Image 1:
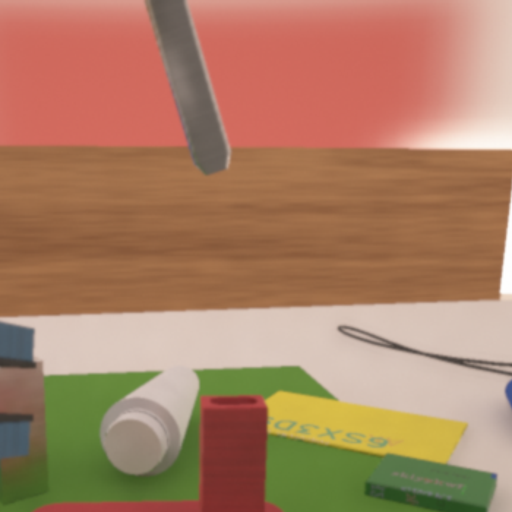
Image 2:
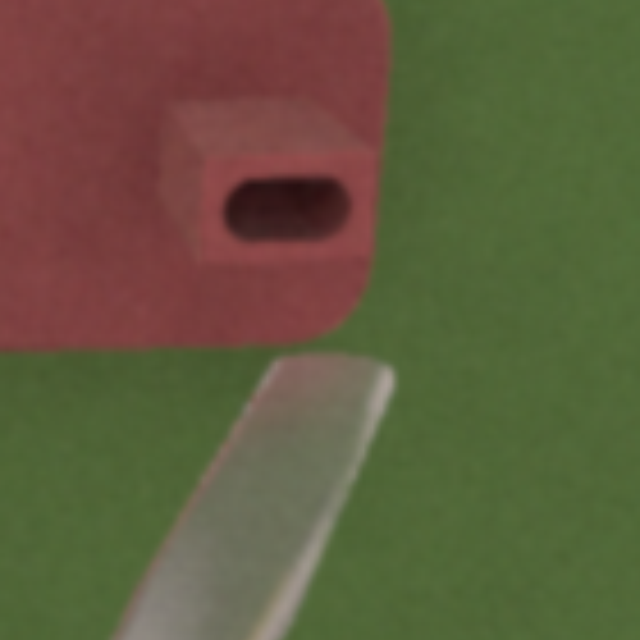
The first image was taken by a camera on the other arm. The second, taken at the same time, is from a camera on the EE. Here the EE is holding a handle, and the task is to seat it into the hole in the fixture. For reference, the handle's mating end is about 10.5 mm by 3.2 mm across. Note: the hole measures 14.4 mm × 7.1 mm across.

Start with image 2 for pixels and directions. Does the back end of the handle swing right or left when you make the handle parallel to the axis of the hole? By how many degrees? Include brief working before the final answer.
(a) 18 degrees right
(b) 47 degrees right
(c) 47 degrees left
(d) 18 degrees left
Leading end at (337, 366)
50 mm back along its center line: (235, 561)
If it were straight, that would be at (474, 555)
The difference has a component of 229.9 px left
At about 14.86 px/mm, that's 229.9 / 14.86 = 15.5 mm
Its back end leans asin(15.5 / 50) = 18° that way, so its leading end points right
Answer: a
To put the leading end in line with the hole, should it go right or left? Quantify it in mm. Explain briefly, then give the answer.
Leading end at (337, 366), hole at (287, 209)
Gap along the axis ≈ 65.3 mm
Pushed straight in, it lands at (230, 218)
Its miss has a component of 56.0 px left
Scale that way ≈ 8.97 px/mm
Offset = 56.0 / 8.97 = 6.2 mm
Answer: Right, 6.2 mm
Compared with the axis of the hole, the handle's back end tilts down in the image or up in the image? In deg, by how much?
Down, 1 degree
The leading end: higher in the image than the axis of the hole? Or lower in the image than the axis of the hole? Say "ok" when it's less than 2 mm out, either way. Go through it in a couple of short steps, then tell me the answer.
Leading end at (337, 366), hole at (287, 209)
Gap along the axis ≈ 65.3 mm
Pushed straight in, it lands at (230, 218)
Its miss has a component of 8.5 px down in the image
Scale that way ≈ 9.39 px/mm
Offset = 8.5 / 9.39 = 0.9 mm
Answer: ok
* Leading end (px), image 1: (216, 172)
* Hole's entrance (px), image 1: (233, 401)
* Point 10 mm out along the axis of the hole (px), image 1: (234, 368)
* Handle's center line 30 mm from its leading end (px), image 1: (182, 58)
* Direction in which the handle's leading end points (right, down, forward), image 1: [0.31, 0.91, 0.27]
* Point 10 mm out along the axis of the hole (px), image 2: (302, 227)
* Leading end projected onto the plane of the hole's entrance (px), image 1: (212, 402)
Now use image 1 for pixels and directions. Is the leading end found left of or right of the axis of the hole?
Left
